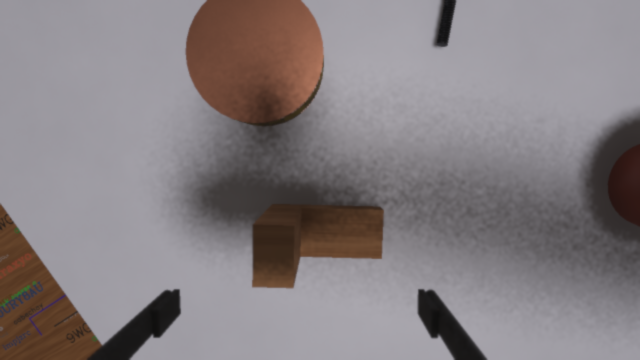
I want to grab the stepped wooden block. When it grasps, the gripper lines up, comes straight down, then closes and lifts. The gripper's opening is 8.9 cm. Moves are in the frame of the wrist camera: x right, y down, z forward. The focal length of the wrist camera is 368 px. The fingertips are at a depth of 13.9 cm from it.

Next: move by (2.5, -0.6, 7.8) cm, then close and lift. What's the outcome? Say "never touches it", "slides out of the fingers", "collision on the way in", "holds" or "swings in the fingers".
collision on the way in

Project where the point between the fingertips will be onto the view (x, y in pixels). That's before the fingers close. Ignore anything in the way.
(348, 247)

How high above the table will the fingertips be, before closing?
5.4 cm

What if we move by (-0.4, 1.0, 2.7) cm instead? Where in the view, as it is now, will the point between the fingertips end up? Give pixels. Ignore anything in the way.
(292, 304)

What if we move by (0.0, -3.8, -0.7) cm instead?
(297, 202)
